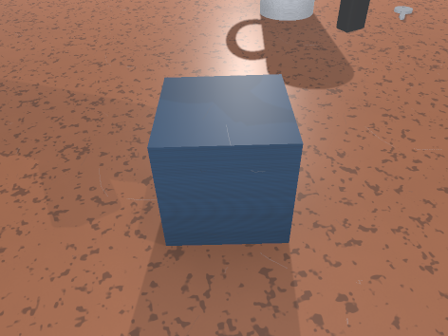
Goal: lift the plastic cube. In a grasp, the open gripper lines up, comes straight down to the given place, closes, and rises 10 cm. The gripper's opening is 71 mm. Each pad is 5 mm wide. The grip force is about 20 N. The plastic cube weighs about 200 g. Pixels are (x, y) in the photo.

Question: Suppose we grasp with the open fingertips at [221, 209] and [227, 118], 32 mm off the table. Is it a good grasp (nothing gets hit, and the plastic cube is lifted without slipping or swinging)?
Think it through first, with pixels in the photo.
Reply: Way in: clear.
The fingers overlap it by 29 mm from their tips.
Width at the pads: 60 mm
Once gripped, the pads press on it head-on.
Weight: about 200 g
Center of mass: [225, 158], 1 mm horizontally from the middle of where it's gripped
The pads can hold that.
Answer: Yes.
